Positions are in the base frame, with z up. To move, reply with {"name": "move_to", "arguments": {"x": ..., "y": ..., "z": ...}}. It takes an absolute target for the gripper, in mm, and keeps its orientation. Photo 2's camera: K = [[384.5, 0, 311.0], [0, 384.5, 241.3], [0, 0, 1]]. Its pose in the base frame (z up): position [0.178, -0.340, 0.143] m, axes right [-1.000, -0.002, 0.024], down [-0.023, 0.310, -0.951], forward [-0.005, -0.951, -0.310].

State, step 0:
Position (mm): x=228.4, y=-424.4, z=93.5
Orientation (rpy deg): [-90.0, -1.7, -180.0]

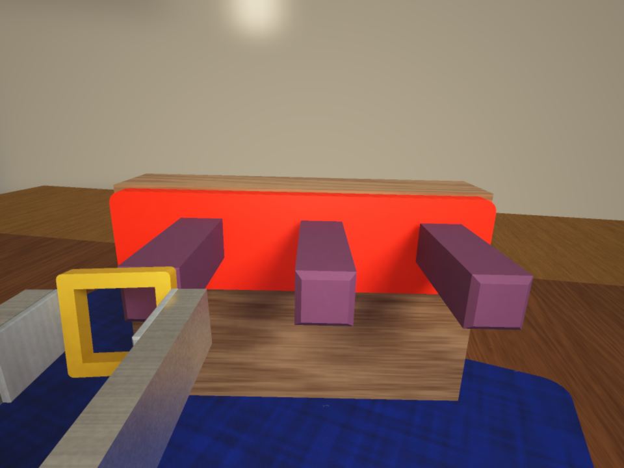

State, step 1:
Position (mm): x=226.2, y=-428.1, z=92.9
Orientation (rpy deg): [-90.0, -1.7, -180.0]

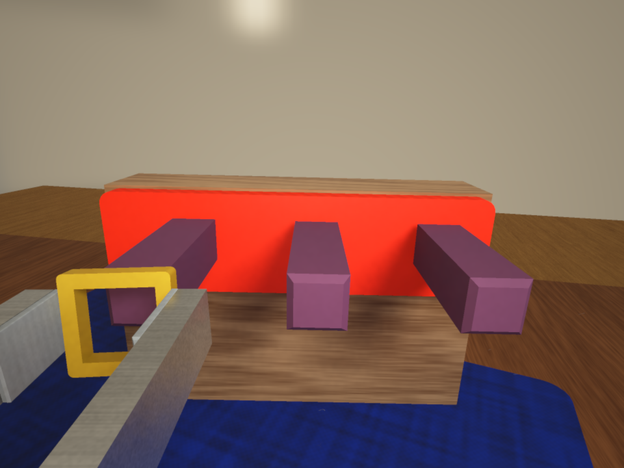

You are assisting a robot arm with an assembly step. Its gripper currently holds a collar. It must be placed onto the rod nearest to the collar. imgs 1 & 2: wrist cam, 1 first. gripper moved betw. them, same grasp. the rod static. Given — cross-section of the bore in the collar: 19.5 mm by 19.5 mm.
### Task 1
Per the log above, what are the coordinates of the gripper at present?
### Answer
x=226.2, y=-428.1, z=92.9
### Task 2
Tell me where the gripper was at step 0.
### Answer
x=228.4, y=-424.4, z=93.5
